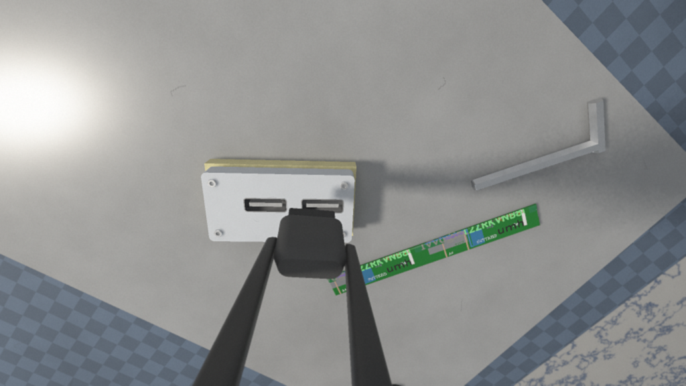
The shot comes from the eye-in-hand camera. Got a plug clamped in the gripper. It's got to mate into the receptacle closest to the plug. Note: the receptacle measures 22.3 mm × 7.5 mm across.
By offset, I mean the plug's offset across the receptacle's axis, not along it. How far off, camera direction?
4.1 mm too close to the camera.
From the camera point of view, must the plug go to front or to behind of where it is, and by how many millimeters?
To behind, 4.1 mm
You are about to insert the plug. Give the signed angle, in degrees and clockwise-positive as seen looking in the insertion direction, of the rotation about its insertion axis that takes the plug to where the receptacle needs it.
-5°
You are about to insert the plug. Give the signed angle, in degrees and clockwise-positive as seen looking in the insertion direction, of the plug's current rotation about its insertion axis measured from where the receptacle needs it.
+5°
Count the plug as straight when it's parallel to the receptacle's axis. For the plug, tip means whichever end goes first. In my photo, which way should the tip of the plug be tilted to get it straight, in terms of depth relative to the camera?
Away from the camera
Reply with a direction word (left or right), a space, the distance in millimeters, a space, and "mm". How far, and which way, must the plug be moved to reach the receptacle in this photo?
right 5.1 mm
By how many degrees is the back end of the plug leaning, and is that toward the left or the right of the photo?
3°, toward the right.
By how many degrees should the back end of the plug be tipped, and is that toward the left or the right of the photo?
3°, toward the left.
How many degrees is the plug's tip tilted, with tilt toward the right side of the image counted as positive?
-3°
